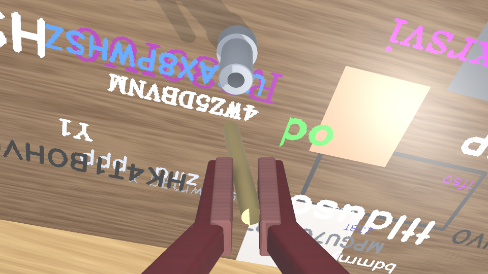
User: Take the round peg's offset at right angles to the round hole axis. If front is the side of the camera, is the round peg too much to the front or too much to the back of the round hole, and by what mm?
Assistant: Too much to the back, 19.9 mm.

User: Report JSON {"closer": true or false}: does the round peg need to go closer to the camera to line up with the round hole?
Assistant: {"closer": true}

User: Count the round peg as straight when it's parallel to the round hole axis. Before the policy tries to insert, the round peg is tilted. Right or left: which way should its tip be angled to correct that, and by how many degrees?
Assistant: Right, 7.9 degrees

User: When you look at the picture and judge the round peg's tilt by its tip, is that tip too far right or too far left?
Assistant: The tip is too far left.

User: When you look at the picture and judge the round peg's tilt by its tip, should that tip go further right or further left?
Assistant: The tip should go further right.

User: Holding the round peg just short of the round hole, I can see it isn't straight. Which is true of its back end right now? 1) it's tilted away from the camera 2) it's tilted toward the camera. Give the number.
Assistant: 2

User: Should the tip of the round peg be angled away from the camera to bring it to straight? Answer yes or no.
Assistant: no

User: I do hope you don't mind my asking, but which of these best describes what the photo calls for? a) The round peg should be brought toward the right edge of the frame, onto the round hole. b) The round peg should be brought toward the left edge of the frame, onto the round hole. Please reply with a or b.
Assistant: a

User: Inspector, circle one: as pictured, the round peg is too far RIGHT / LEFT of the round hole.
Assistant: Left

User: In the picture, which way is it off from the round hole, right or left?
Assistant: left
